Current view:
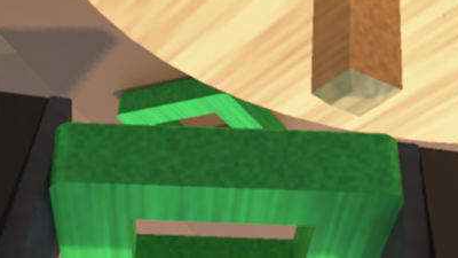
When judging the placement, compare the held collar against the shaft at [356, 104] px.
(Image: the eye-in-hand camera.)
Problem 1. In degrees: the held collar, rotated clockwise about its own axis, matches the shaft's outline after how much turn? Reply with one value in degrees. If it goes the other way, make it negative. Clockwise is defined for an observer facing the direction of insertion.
+29
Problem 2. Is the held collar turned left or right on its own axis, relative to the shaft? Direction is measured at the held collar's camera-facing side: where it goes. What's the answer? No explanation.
Left
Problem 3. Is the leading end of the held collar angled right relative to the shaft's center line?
No
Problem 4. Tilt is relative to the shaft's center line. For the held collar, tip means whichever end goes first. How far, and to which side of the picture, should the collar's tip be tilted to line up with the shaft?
5° to the right
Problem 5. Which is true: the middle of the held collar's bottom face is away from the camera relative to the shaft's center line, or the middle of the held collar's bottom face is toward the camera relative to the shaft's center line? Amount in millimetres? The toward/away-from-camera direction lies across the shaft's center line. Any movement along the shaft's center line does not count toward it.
Toward, 5.2 mm
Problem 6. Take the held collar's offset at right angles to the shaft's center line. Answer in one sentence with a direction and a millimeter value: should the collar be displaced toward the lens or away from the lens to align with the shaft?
It should be displaced 5.2 mm away from the lens.
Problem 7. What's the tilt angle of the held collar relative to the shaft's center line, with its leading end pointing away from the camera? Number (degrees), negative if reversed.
+2
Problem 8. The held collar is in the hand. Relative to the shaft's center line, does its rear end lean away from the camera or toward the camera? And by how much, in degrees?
Toward, 2°
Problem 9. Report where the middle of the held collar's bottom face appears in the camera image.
(218, 201)
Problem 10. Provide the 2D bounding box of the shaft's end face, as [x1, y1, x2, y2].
[330, 91, 382, 117]
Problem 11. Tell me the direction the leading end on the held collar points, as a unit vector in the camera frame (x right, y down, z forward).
[0.04, -0.77, 0.63]
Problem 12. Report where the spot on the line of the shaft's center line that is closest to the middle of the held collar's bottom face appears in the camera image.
(356, 236)
